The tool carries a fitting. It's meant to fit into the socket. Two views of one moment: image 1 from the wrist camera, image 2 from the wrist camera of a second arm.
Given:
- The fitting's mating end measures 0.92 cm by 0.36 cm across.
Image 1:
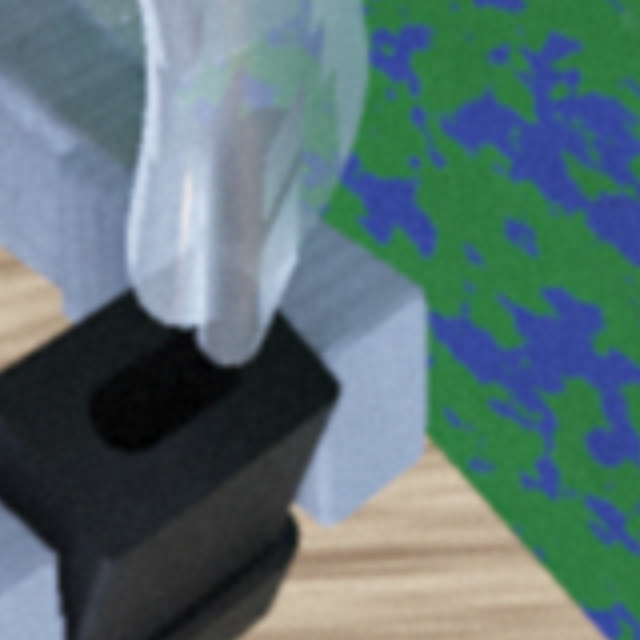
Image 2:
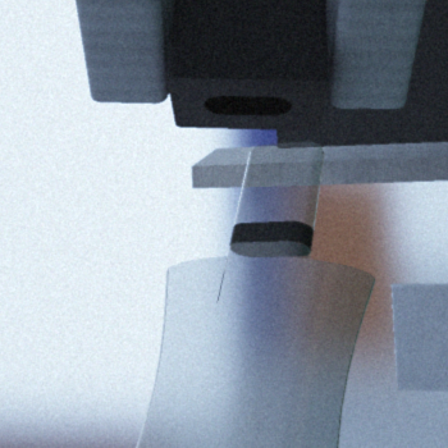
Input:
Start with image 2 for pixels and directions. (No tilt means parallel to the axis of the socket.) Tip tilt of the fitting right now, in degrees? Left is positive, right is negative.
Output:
-10°

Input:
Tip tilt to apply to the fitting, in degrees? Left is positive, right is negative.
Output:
+10°

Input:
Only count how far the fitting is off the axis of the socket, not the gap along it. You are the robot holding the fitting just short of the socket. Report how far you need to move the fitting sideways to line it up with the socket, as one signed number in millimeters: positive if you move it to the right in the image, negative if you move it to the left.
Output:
-4.6 mm

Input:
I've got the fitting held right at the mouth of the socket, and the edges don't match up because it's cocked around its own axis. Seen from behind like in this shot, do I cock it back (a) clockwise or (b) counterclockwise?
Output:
a

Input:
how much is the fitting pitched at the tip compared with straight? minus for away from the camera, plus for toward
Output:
-7°

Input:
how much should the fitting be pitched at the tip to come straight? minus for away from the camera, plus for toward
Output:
+7°
